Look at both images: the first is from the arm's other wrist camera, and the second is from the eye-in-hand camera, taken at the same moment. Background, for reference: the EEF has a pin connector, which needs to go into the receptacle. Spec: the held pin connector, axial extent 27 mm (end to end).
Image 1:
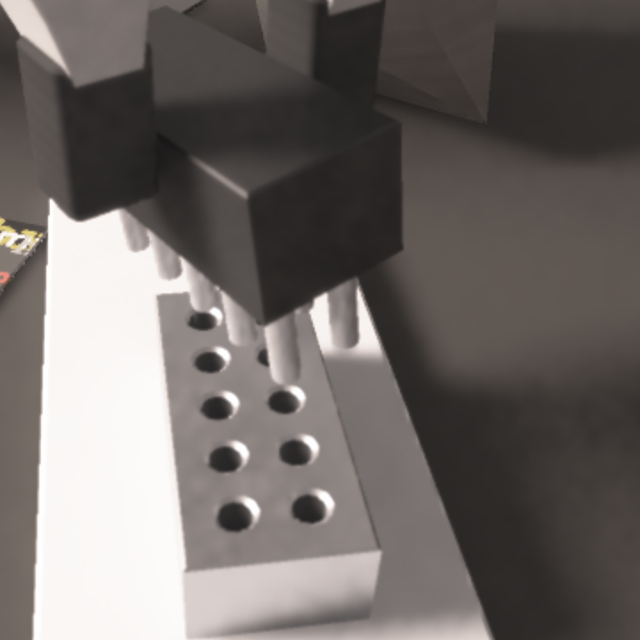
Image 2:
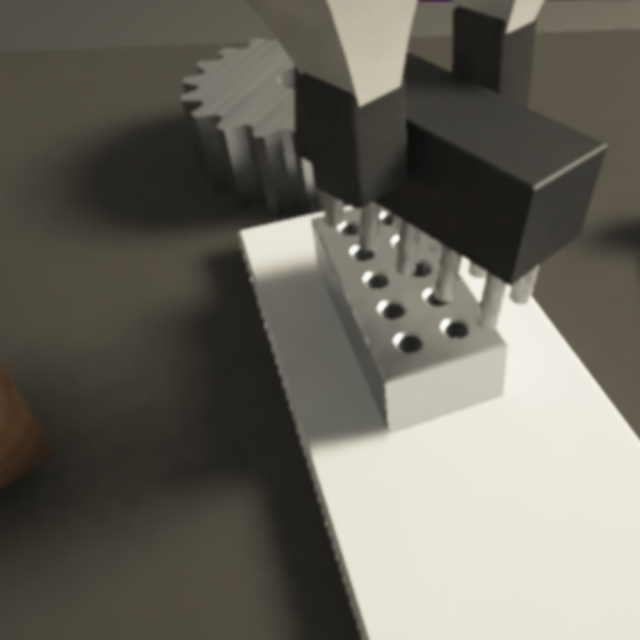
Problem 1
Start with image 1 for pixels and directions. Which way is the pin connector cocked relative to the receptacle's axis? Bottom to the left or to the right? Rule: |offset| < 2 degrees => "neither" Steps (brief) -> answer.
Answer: Bottom at (233, 288)
20 mm back along its center line: (209, 141)
If it were straight, that would be at (234, 140)
The difference has a component of 25.1 px to the left
At about 9.48 px/mm, that's 25.1 / 9.48 = 2.6 mm
Its back end leans asin(2.6 / 20) = 7° that way, so its bottom points to the right
=> right
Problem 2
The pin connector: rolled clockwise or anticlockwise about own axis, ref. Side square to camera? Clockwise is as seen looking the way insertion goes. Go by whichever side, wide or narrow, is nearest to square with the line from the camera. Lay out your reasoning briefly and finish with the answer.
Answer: Across its bottom, its midline runs from (194, 308) to (270, 268)
Square to the camera, that would run from (187, 295) to (278, 280)
So it's rolled about 29° anticlockwise
=> anticlockwise
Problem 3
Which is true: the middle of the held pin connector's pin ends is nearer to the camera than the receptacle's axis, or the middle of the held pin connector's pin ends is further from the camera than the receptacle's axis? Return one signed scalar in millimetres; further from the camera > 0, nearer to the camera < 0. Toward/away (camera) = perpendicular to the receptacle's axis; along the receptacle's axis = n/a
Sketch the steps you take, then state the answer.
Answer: Image 1: bottom at (233, 288), receptacle at (251, 402)
Image 2: bottom at (422, 258), receptacle at (399, 273)
Let g be the gap along the axis, d the offset away from image 1's camera, and s the offset to the right in image 1
s ≈ -2.3 mm
In image 1 it looks 13.5 mm out along the axis: 0.7 g + 0.71 d + 0.01 s = 13.5
In image 2 it looks 2.3 mm out along the axis: 0.75 g - 0.65 d - 0.11 s = 2.3
Solving: g = 10.4 mm, d = 8.8 mm
=> 8.8
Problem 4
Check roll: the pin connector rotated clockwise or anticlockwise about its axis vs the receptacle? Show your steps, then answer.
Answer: Across its bottom, its midline runs from (194, 308) to (270, 268)
Matched to the receptacle, that would run from (187, 296) to (278, 280)
So it's rolled about 27° anticlockwise
=> anticlockwise
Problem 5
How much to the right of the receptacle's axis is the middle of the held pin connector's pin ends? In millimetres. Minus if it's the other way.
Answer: -2.3
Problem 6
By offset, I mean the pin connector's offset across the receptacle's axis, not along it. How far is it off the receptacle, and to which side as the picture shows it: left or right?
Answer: 2.3 mm to the left
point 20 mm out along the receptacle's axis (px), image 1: (254, 268)
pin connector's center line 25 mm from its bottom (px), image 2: (443, 113)
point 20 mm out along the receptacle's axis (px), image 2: (394, 177)
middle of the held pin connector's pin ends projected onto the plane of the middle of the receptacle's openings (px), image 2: (423, 305)
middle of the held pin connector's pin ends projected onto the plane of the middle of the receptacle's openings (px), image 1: (232, 351)
